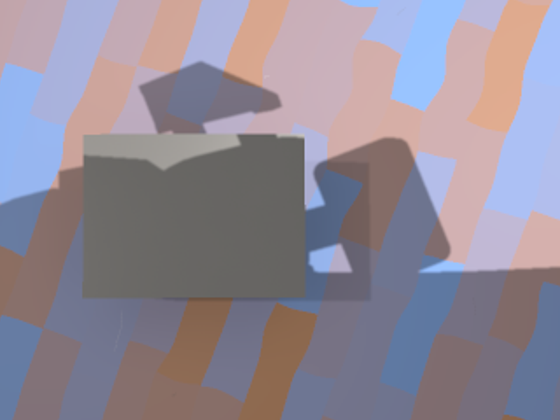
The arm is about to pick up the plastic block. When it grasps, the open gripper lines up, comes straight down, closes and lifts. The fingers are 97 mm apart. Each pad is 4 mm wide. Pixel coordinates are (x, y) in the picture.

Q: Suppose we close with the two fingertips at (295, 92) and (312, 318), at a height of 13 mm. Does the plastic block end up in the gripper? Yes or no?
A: No
